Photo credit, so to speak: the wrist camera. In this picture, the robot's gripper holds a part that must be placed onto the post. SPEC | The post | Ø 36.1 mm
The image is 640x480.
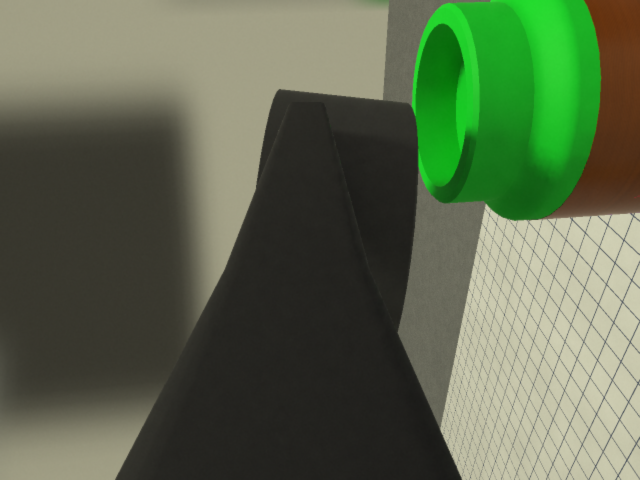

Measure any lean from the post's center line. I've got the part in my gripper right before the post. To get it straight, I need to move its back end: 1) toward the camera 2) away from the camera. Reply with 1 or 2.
1
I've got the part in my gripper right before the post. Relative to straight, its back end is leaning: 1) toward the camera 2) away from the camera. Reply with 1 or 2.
2
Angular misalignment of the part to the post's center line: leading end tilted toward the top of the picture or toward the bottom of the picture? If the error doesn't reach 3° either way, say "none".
Down
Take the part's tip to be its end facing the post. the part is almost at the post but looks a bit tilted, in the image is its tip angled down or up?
its tip is angled down.
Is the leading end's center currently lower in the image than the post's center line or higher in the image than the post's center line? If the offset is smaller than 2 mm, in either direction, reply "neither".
Lower
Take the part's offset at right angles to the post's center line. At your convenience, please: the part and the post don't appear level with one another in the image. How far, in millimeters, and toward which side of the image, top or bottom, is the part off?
Toward the bottom, 21.8 mm
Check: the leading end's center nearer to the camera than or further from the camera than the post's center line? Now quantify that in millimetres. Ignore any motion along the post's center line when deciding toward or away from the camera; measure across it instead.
Nearer, 16.3 mm
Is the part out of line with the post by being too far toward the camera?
Yes
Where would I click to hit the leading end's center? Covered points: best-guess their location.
(389, 237)
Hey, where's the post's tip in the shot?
(437, 108)
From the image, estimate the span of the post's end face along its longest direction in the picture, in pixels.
191 px
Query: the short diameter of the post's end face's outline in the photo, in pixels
61 px
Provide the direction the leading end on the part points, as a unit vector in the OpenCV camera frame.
[0.99, 0.11, 0.00]
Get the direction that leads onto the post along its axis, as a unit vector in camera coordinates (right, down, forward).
[0.99, -0.07, 0.09]
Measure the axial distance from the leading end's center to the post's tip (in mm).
13.8 mm
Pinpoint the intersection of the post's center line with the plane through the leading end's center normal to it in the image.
(365, 111)
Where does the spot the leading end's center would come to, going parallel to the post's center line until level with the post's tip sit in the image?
(473, 231)
